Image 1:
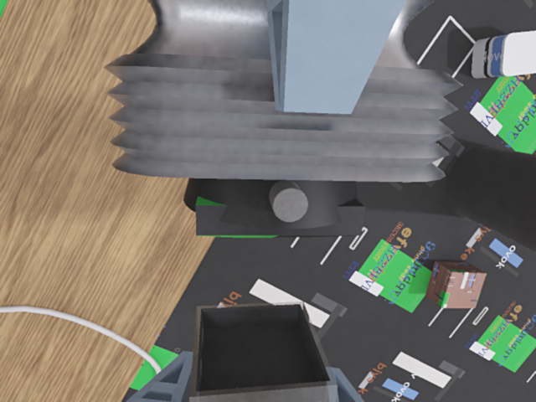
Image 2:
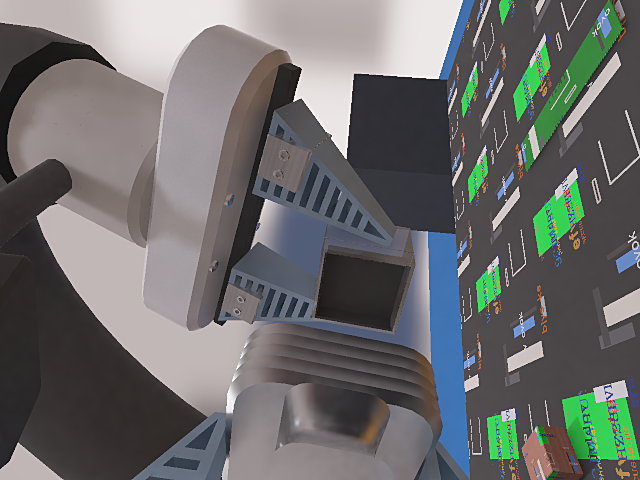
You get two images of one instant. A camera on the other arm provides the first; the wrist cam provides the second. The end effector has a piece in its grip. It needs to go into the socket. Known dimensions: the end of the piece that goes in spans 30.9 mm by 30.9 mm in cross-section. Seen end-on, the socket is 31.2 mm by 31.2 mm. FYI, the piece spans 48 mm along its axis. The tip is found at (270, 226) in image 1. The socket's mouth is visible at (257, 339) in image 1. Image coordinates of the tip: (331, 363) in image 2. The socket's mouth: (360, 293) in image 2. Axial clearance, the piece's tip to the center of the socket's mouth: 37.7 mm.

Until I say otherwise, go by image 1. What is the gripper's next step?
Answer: Shift the piece 2.0 mm left and 7.6 mm away from the camera. Then slide it straight in.

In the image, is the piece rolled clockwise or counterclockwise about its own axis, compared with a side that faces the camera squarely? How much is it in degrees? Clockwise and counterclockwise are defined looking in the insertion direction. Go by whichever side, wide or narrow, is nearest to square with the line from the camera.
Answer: Counterclockwise, 8°

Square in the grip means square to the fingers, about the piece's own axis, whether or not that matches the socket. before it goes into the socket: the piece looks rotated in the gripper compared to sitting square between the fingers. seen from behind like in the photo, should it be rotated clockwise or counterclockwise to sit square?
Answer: counterclockwise

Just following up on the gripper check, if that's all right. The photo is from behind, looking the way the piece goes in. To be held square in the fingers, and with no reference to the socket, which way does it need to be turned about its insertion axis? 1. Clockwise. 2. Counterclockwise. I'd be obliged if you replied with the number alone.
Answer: 2
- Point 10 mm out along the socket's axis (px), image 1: (258, 309)
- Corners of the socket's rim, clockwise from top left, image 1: (203, 309), (298, 305), (326, 378), (199, 389)
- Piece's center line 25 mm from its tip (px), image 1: (275, 115)
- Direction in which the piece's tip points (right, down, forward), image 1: [-0.05, 0.96, 0.29]
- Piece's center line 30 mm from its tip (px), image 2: (322, 451)
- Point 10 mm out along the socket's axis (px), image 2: (359, 309)
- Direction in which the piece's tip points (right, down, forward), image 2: [0.10, -0.50, 0.86]
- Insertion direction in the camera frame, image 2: [0.11, -0.50, 0.86]
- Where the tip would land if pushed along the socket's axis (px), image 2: (340, 291)
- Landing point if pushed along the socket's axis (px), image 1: (263, 360)
